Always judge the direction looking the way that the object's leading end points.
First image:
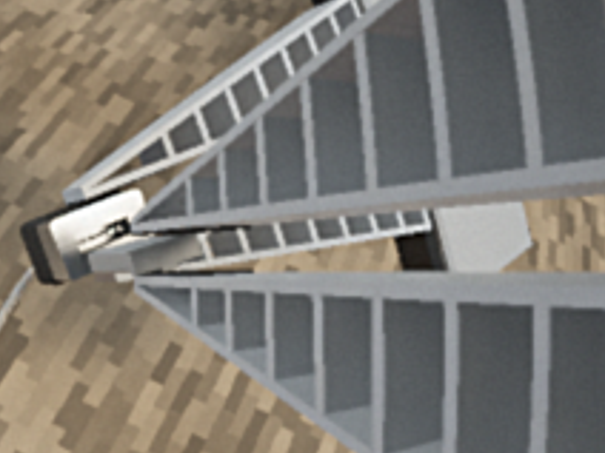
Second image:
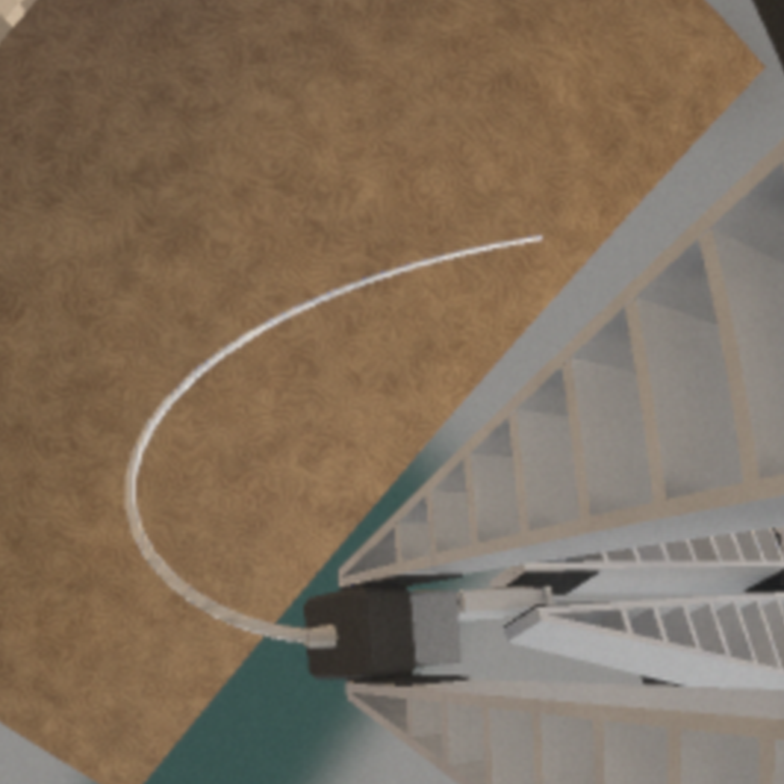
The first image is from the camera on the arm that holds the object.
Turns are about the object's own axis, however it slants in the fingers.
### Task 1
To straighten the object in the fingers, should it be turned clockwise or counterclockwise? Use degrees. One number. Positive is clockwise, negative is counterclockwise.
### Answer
+13

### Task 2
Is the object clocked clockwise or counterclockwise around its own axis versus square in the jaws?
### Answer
Counterclockwise
